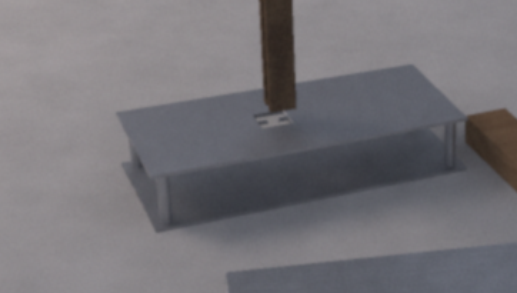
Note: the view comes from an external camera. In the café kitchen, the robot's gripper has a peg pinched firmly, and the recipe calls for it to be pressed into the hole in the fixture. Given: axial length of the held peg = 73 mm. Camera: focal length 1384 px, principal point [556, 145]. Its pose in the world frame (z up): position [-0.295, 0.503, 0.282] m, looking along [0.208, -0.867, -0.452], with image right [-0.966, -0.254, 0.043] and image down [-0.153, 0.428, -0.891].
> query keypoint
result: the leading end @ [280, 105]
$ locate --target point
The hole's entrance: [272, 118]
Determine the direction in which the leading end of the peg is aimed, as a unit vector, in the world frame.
[0.01, 0.01, -1.00]
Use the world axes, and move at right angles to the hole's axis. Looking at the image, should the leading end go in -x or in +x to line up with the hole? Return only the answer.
+x
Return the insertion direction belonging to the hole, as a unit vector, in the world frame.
[0.00, 0.00, -1.00]
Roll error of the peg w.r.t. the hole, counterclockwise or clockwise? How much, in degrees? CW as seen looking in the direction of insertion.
clockwise, 2 degrees
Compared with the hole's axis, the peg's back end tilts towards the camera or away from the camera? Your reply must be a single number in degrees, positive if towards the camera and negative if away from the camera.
0
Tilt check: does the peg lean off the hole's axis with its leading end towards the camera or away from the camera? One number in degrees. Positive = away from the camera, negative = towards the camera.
0
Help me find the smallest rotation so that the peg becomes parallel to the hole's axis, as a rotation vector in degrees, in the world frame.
[0, 0, 0]
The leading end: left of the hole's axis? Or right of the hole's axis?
right
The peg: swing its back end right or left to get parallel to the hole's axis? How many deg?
0 degrees
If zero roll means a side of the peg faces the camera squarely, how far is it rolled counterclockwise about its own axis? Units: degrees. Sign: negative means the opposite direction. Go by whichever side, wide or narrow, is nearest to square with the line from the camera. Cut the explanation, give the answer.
14
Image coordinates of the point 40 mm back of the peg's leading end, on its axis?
[276, 15]
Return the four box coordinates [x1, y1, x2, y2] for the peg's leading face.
[264, 98, 296, 112]
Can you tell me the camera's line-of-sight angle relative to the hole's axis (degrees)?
64 degrees
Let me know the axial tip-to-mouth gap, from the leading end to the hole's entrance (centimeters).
0.65 cm
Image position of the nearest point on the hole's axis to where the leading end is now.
[272, 104]
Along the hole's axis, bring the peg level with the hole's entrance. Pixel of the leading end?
[280, 119]
